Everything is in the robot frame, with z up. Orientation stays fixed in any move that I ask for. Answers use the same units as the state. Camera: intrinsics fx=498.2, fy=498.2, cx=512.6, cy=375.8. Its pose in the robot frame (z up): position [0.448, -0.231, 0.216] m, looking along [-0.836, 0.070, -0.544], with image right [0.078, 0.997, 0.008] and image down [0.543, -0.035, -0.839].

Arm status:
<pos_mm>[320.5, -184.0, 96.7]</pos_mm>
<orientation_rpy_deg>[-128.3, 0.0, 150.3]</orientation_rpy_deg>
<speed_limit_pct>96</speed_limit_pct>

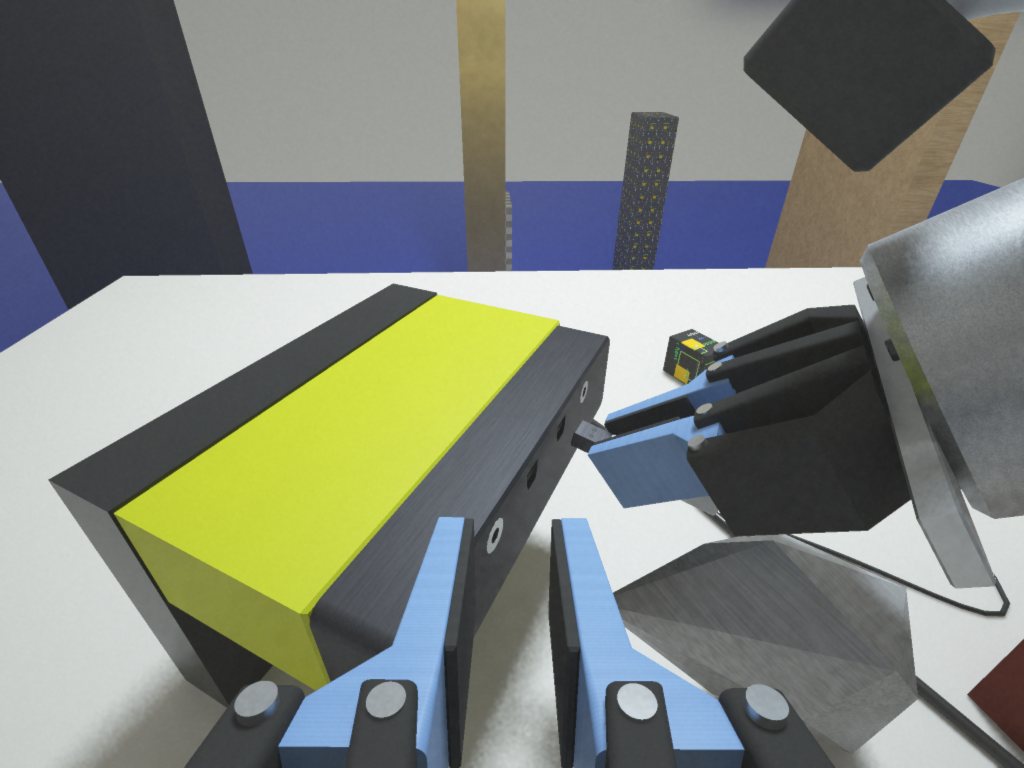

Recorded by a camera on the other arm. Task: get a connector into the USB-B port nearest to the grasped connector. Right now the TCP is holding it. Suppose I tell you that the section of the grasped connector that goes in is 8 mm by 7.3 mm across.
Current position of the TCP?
[320.5, -184.0, 96.7]
